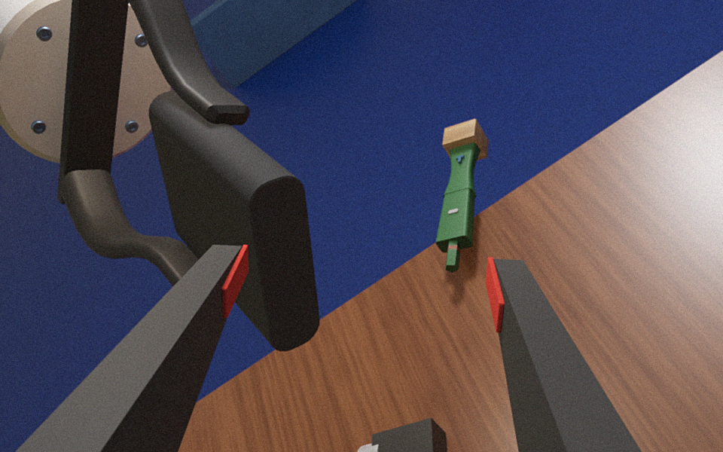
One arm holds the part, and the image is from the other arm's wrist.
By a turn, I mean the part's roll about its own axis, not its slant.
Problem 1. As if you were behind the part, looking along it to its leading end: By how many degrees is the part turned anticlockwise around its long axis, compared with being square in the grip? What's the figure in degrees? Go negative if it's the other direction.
-18

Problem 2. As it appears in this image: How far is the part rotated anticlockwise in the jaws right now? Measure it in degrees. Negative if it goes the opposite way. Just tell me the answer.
18

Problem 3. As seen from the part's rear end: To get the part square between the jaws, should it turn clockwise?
no

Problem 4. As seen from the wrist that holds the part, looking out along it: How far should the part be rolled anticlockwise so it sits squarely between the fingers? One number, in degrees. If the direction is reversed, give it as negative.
18
